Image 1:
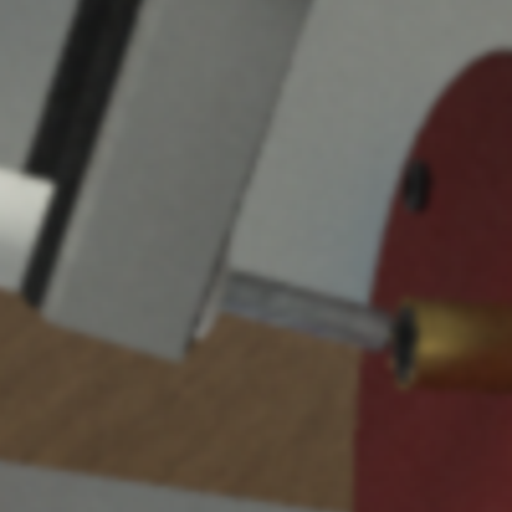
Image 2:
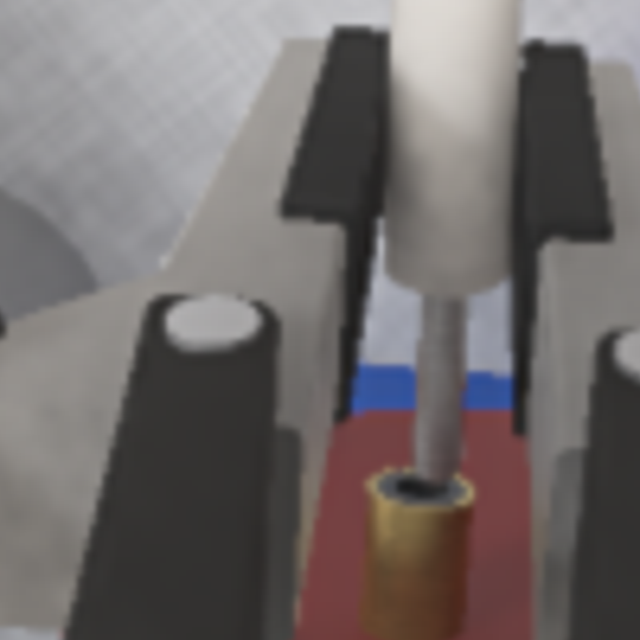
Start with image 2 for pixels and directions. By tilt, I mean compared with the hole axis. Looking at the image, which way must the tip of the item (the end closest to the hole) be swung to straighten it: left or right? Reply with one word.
left
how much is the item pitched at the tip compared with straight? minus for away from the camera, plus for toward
-11.9°
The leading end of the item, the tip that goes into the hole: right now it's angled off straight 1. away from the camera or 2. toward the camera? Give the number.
1
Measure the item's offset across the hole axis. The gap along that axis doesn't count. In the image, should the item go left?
Yes
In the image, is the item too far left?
No
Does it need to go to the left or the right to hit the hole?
left
